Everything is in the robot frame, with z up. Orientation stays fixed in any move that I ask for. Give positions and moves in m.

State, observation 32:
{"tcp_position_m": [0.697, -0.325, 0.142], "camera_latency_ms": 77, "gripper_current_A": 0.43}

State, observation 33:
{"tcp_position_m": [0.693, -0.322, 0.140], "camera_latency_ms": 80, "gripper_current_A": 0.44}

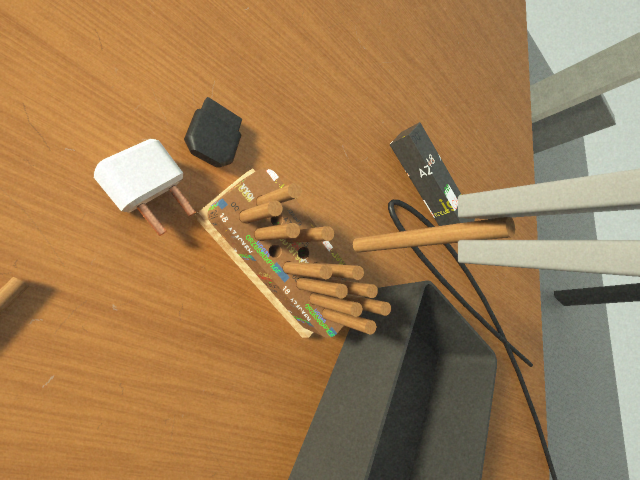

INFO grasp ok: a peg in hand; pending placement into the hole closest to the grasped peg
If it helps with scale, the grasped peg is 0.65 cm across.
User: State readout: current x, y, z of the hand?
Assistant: [0.693, -0.322, 0.140]

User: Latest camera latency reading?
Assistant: 80 ms

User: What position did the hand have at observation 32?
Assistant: [0.697, -0.325, 0.142]
